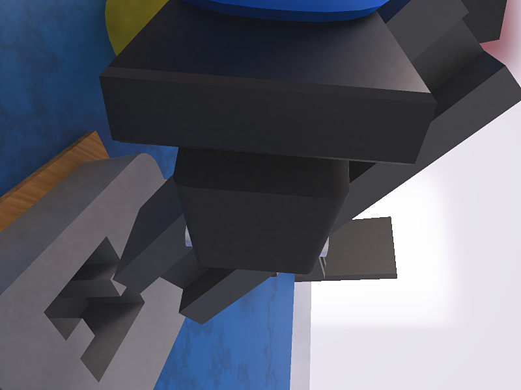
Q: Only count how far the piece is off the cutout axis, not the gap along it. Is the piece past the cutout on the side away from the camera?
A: No
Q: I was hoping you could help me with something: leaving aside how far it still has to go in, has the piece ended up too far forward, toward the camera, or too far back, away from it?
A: forward
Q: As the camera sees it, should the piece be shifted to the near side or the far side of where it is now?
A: the far side
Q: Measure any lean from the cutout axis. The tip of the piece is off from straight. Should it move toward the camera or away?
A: toward
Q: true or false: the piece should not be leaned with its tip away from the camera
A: true
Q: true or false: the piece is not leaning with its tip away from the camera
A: false
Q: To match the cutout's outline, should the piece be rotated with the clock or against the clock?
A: with
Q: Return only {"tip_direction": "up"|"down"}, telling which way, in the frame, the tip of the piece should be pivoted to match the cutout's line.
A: {"tip_direction": "up"}
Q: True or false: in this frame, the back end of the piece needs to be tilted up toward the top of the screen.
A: False
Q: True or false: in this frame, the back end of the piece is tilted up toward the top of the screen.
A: True
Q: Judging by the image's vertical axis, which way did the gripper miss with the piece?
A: Up
